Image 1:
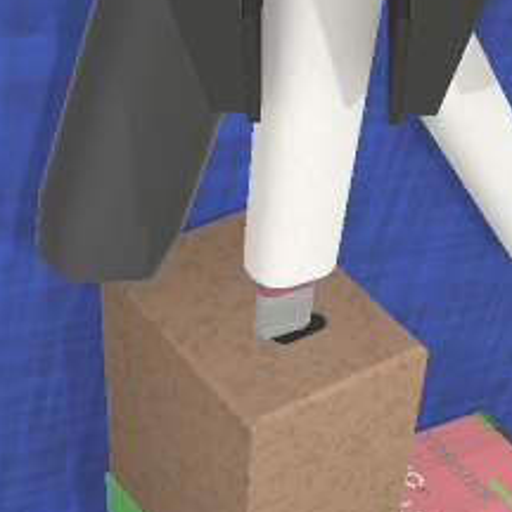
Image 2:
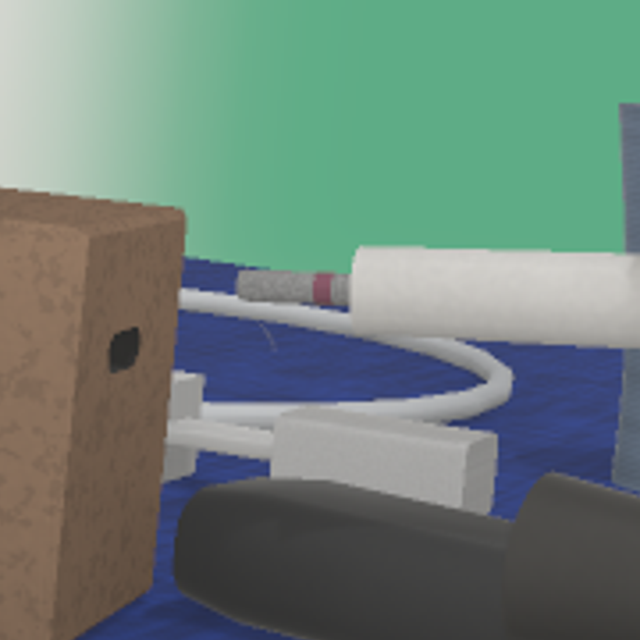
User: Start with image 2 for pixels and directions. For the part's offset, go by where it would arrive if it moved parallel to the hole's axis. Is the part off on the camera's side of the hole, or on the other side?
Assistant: the other side
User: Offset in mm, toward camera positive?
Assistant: -5.5 mm
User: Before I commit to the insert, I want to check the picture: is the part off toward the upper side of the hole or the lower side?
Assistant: It's off toward the upper side in the picture.
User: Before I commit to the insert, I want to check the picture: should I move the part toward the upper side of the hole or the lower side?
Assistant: Move it toward the lower side in the picture.
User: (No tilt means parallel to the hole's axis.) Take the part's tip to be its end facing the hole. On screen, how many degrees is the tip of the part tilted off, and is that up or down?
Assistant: 4°, down
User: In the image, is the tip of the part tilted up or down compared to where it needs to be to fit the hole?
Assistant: down
